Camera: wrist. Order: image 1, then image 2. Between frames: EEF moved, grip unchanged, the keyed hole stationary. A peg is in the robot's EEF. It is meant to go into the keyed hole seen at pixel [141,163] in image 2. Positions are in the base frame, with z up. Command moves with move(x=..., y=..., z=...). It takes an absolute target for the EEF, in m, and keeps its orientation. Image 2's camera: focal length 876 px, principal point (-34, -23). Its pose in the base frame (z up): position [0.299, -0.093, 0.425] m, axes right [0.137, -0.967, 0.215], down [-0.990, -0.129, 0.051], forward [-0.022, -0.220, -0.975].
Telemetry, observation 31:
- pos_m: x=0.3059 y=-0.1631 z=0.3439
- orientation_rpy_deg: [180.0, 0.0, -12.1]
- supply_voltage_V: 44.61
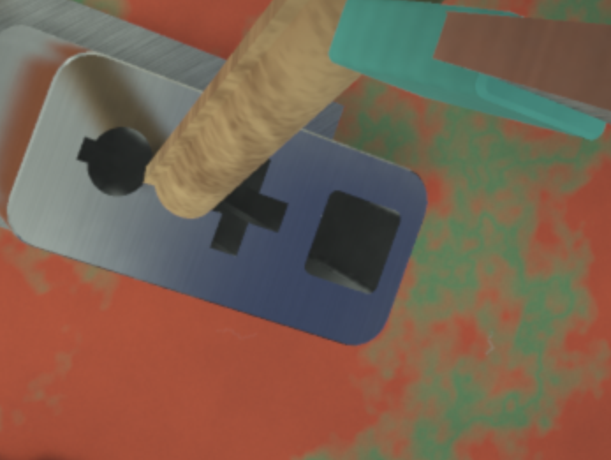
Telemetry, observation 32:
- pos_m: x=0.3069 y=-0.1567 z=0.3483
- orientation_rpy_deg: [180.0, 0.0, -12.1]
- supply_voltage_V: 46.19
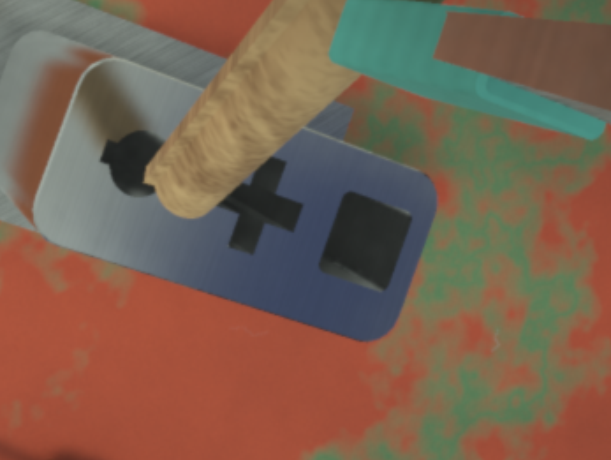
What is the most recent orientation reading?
[180.0, 0.0, -12.1]
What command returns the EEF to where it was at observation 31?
move(x=0.3059, y=-0.1631, z=0.3439)
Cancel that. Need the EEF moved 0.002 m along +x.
move(x=0.3089, y=-0.1567, z=0.3483)
